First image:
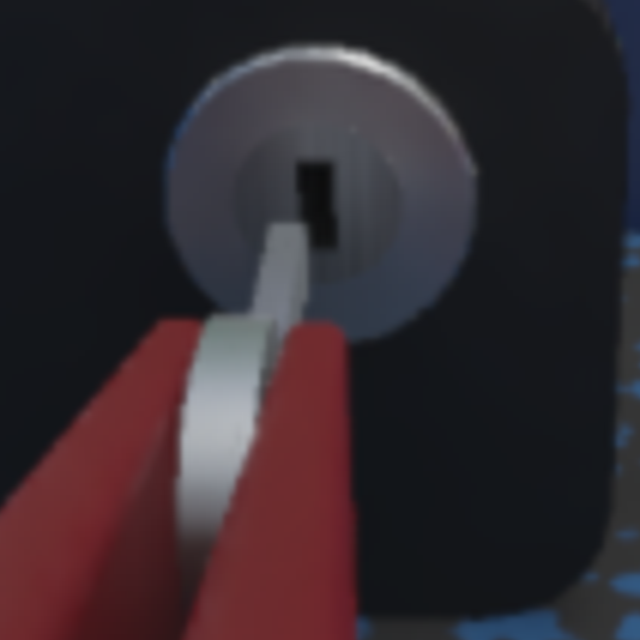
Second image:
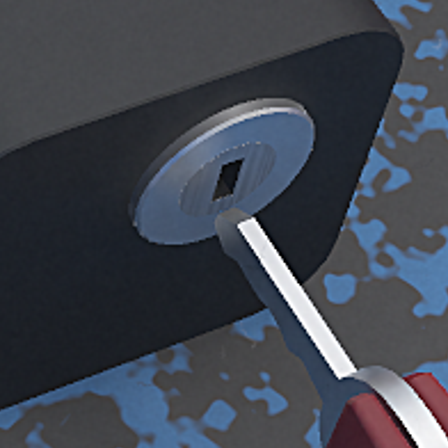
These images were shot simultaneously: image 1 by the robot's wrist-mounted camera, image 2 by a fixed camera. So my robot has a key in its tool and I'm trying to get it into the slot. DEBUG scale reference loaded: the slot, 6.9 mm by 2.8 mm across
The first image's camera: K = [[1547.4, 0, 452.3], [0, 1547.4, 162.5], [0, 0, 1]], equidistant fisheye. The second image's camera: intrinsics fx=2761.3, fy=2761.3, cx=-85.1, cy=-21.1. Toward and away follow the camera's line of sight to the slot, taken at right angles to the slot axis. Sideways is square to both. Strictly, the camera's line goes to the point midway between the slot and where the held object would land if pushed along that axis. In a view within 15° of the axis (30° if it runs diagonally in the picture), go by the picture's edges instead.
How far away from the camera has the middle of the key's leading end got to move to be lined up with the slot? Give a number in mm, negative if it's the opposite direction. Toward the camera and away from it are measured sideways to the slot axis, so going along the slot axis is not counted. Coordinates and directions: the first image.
-2.7
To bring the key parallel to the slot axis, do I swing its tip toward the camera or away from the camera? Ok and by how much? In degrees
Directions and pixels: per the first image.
away, 3 deg
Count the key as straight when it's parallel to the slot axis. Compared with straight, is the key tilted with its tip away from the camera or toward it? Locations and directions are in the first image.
It's tilted with its tip toward the camera.
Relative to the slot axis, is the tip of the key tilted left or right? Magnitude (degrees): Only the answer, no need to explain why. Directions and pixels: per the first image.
left, 4 deg
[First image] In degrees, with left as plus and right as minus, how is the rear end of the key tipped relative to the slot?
-4°
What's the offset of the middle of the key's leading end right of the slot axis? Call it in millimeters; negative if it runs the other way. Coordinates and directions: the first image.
-0.7
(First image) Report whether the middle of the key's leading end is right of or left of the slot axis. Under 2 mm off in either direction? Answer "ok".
ok
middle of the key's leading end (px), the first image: (292, 247)
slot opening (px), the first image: (317, 204)
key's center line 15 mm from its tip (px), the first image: (274, 349)
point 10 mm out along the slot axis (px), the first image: (300, 254)
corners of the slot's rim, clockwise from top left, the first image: (296, 159), (335, 159), (337, 249), (299, 249)
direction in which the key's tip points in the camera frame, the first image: [-0.02, -0.38, 0.93]
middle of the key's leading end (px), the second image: (224, 215)
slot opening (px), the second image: (227, 179)
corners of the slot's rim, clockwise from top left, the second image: (222, 164), (244, 157), (232, 194), (210, 201)
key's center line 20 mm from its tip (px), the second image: (321, 360)
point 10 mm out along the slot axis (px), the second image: (273, 248)
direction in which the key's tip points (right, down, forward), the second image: [-0.47, -0.75, 0.47]
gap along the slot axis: 2.8 mm
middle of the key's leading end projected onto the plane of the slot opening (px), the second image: (211, 195)
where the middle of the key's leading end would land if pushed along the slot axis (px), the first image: (297, 234)
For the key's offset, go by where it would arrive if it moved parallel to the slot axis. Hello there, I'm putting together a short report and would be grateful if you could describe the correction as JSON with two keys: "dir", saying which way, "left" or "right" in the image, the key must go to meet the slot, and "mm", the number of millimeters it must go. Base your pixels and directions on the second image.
{"dir": "right", "mm": 2.5}
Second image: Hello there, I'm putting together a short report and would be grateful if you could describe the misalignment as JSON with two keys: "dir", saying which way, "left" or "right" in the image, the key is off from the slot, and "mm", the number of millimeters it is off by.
{"dir": "left", "mm": 2.5}
